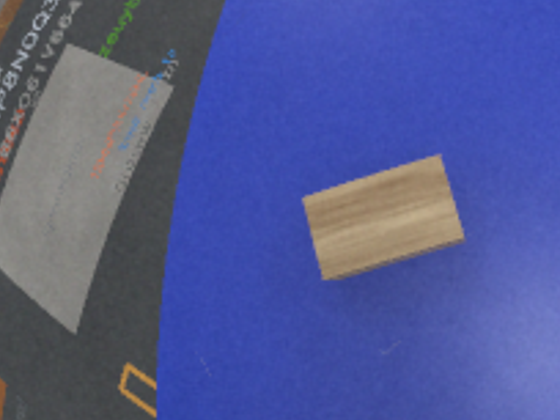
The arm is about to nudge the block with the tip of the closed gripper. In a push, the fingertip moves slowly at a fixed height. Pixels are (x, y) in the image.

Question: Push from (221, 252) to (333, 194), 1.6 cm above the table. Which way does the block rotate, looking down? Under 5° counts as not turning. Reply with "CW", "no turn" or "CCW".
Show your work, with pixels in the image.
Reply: In the image, it goes mostly right.
The center of mass is at (385, 220).
The push's line passes above the center of mass.
Pushing right, above the center of mass, turns it clockwise.
Answer: CW
